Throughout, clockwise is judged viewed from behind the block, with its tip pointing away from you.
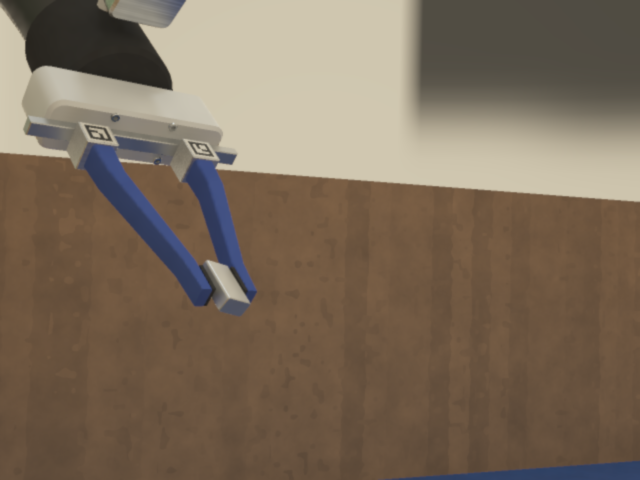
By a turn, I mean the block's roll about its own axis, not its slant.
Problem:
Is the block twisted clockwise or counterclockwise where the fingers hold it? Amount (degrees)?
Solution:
13 degrees counterclockwise

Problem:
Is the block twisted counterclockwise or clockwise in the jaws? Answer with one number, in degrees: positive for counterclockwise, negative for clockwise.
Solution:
13
